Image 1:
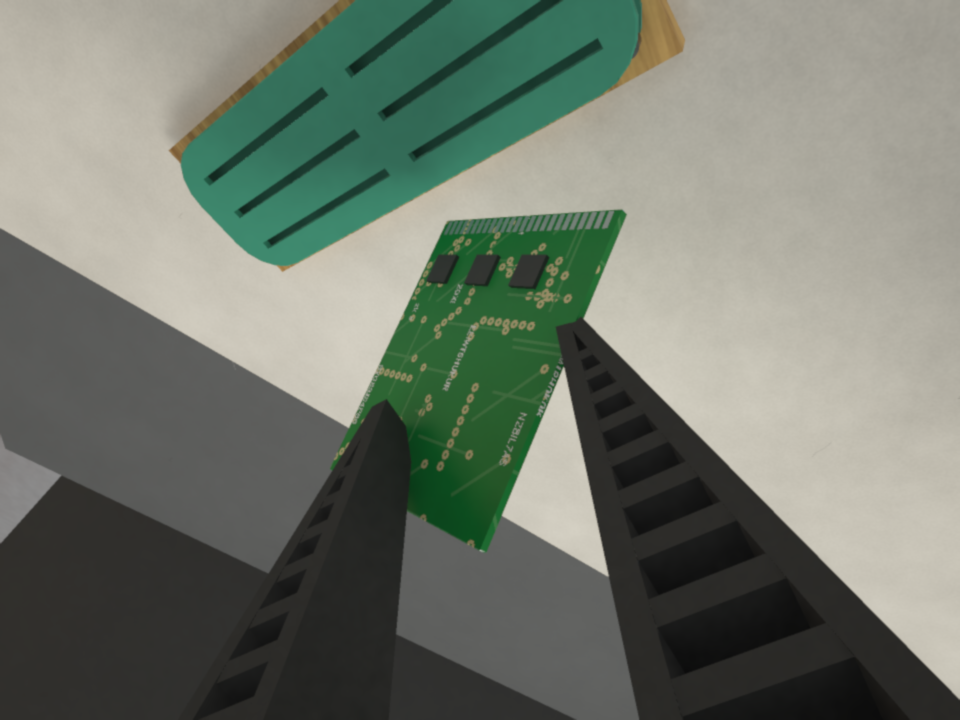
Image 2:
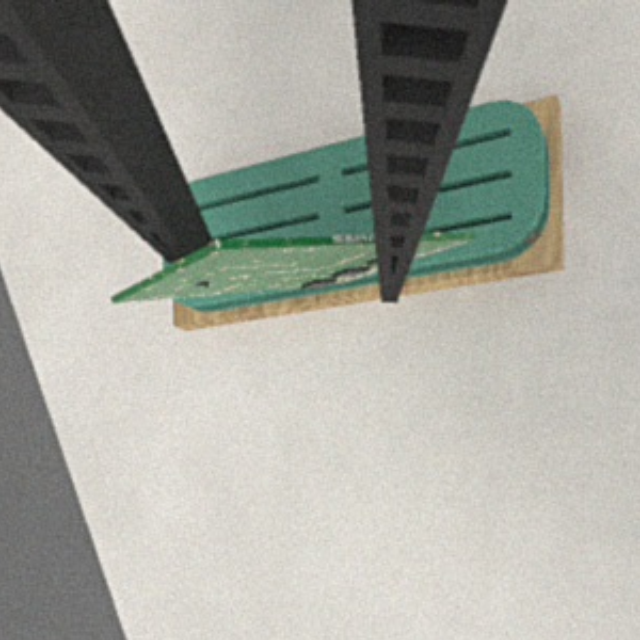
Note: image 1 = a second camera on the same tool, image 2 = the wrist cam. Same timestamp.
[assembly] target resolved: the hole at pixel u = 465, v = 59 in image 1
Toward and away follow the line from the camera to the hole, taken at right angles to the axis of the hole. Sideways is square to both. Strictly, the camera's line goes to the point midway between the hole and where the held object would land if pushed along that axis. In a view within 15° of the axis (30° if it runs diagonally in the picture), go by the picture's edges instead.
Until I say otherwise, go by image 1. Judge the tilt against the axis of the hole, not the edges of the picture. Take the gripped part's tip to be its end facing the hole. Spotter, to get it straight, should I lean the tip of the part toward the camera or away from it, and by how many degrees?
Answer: Away from the camera, 31°
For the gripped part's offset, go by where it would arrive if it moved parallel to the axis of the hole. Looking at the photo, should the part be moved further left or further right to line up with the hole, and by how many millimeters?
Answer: Further left, 27.5 mm
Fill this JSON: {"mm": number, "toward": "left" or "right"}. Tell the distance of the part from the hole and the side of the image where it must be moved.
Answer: {"mm": 27.5, "toward": "left"}
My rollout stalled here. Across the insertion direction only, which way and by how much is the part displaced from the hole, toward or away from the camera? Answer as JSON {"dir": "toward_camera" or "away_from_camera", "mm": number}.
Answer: {"dir": "away_from_camera", "mm": 10.0}
